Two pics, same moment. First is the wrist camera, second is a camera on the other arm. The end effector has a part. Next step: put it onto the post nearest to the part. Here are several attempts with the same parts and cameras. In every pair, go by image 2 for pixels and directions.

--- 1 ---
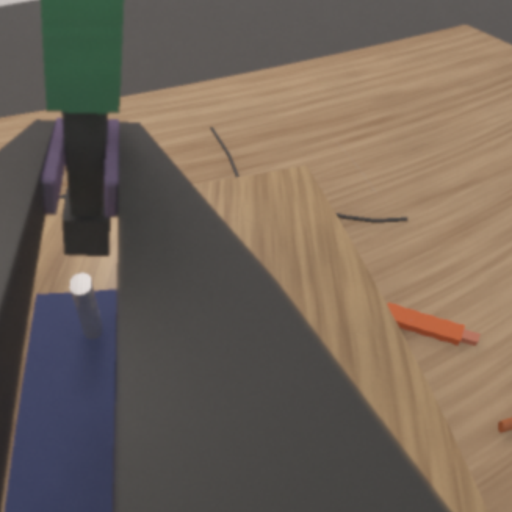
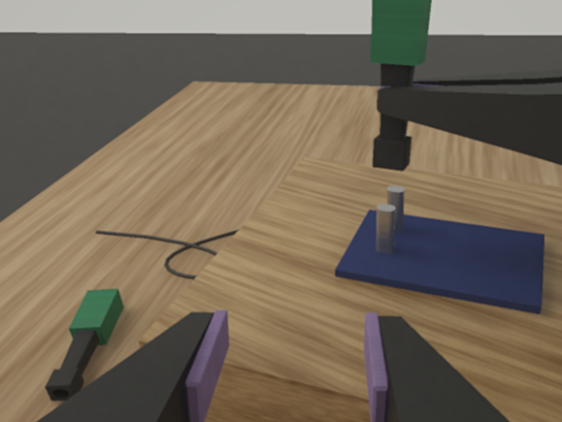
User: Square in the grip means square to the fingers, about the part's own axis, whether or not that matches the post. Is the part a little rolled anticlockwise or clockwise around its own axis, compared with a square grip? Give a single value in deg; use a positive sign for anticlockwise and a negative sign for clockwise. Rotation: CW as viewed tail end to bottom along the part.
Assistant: 0
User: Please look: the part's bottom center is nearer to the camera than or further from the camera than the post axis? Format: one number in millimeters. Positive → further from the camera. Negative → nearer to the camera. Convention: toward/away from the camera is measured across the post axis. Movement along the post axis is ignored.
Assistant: +5
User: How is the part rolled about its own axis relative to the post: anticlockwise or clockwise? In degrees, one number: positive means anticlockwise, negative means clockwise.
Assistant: -1
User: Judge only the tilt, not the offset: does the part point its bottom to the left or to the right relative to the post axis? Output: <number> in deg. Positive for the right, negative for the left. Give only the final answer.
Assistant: -3
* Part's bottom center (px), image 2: (391, 165)

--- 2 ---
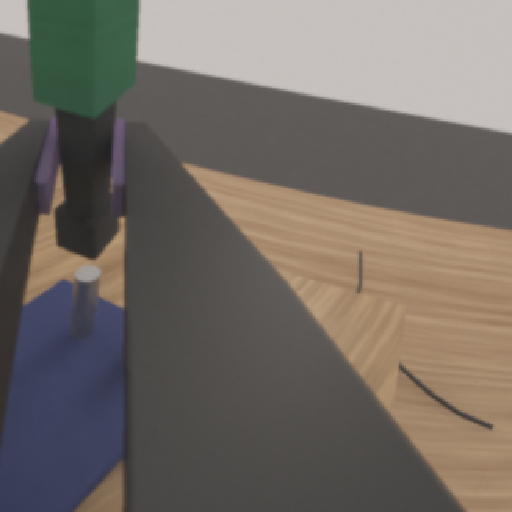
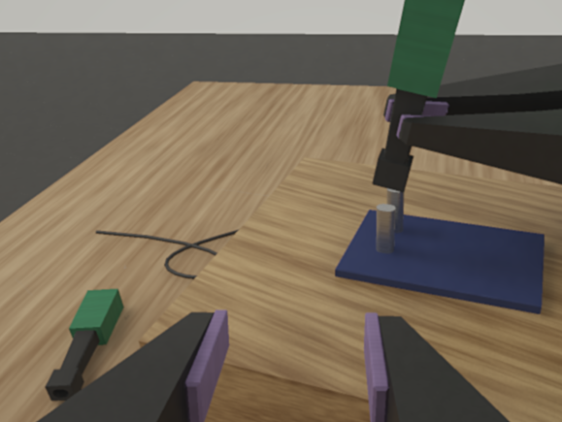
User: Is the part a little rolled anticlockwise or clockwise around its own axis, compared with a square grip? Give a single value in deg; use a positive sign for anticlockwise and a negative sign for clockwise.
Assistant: -27
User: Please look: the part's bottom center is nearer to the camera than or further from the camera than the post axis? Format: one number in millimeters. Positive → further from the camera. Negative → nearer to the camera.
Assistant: 0
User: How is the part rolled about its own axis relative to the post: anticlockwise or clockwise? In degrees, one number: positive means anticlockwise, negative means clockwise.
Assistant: +6
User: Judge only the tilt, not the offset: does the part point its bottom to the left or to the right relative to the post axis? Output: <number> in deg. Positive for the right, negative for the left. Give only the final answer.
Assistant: -11
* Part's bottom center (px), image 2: (389, 182)

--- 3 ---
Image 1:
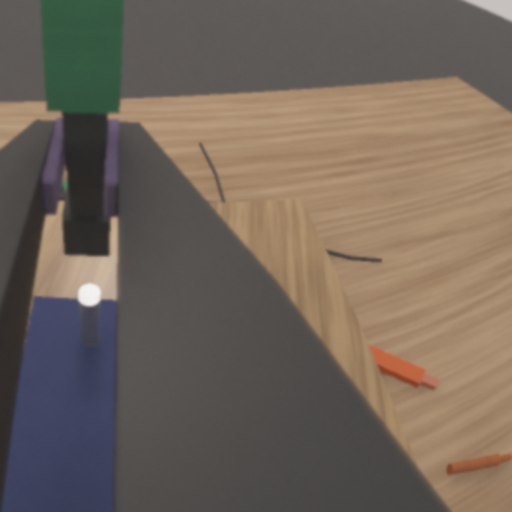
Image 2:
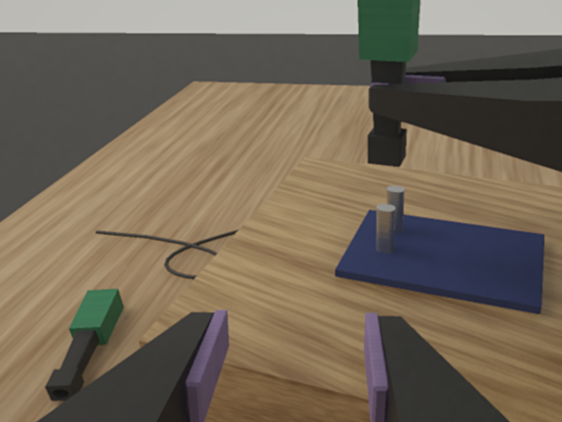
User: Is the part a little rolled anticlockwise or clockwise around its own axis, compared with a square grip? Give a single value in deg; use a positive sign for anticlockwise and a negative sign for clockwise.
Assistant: 0
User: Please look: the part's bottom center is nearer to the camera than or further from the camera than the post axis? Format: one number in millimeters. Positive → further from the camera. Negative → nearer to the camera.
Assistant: 0
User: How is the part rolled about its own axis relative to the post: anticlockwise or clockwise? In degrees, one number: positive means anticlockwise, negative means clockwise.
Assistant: 0
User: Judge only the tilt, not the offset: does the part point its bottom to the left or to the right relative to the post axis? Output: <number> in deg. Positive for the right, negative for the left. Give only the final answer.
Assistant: 0
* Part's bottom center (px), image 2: (386, 159)

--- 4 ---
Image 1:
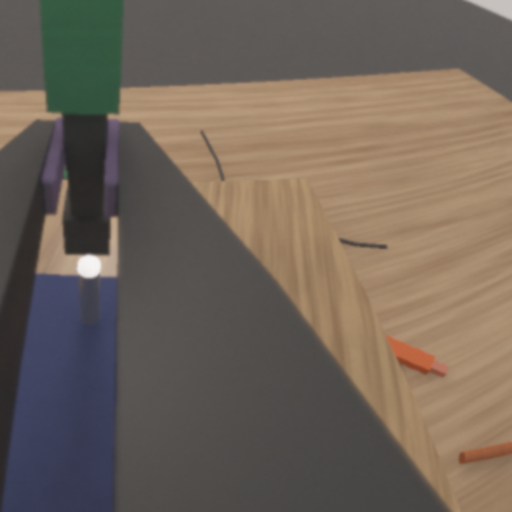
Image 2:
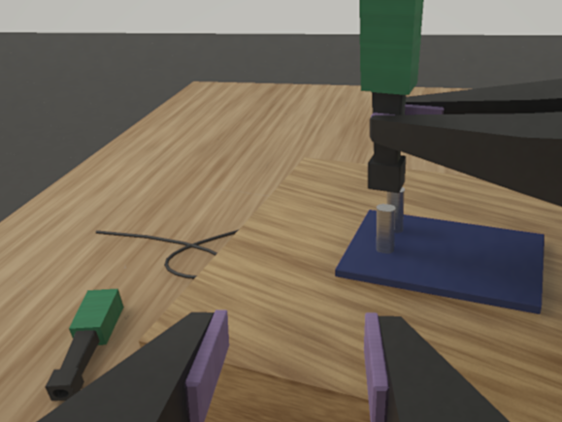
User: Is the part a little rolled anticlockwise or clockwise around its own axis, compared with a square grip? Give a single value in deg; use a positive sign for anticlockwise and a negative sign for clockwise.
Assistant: 0
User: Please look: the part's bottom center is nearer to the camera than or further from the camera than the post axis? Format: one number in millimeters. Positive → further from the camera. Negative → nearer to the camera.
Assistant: 0
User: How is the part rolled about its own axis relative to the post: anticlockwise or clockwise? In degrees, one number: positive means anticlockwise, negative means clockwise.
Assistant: 0
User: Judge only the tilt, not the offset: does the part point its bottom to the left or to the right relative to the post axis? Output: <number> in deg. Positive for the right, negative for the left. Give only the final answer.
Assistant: -1
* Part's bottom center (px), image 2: (386, 185)

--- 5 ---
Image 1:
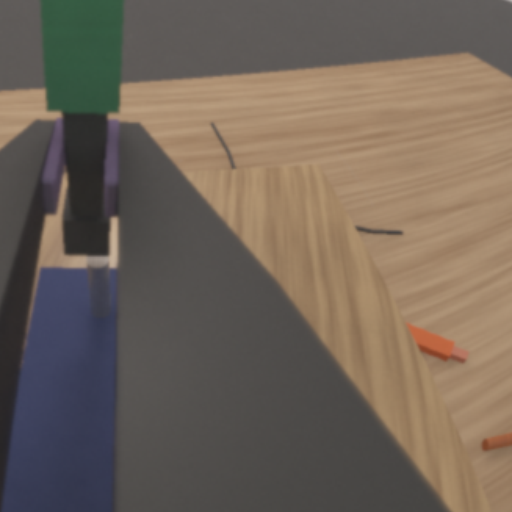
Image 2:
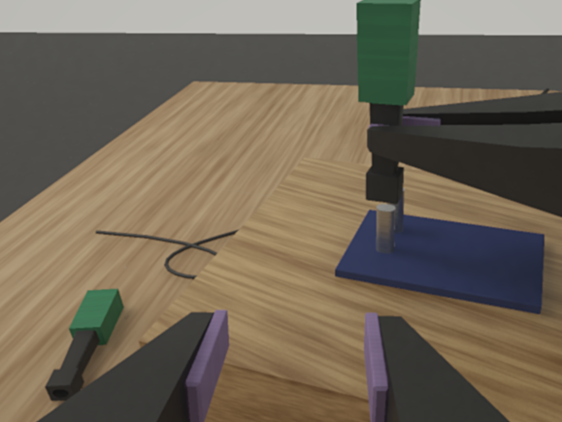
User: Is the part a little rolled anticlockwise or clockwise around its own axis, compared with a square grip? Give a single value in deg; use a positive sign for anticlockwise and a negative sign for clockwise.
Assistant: 0
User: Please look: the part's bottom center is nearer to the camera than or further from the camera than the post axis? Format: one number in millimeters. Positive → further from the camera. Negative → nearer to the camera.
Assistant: -2
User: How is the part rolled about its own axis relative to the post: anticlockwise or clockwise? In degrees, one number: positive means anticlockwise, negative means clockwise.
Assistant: 0
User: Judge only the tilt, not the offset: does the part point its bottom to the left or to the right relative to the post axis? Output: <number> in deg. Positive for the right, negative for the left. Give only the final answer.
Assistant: 0
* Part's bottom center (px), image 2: (384, 196)

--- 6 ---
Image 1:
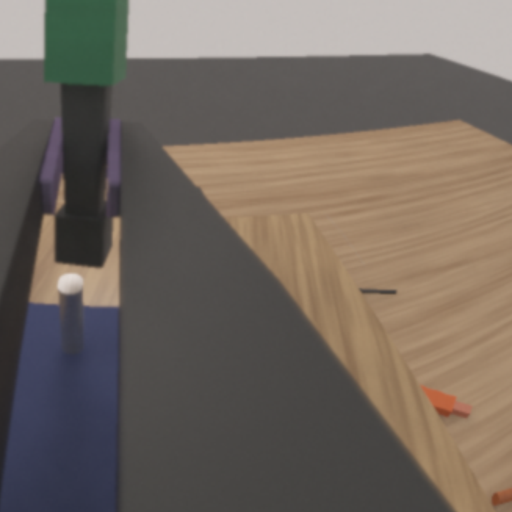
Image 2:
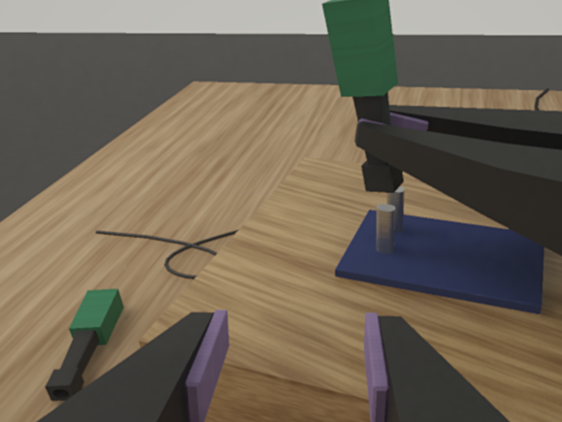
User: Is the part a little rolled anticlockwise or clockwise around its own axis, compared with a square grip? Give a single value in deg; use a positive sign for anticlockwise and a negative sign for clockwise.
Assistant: -9
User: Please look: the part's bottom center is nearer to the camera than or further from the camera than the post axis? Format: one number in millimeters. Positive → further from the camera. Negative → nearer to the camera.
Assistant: +3
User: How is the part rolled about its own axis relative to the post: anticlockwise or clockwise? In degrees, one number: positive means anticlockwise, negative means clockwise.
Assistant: -9
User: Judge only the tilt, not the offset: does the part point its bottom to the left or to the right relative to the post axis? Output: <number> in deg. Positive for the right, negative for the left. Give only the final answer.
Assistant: +9
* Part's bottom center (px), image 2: (384, 186)
